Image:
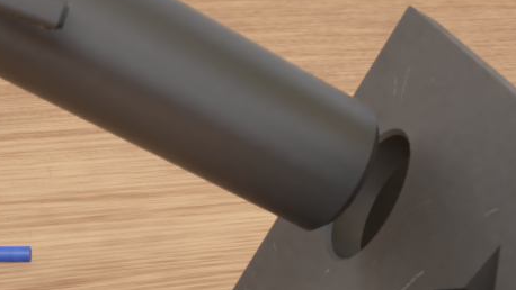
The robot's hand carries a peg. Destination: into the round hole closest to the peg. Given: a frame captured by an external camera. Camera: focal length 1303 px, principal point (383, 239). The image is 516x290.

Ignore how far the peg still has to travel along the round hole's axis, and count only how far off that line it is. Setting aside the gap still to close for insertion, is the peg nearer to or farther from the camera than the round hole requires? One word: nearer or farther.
nearer

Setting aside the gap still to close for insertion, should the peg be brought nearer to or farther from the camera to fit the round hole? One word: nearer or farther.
farther

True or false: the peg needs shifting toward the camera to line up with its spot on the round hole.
False

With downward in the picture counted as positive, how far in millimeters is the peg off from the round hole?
-1.7 mm
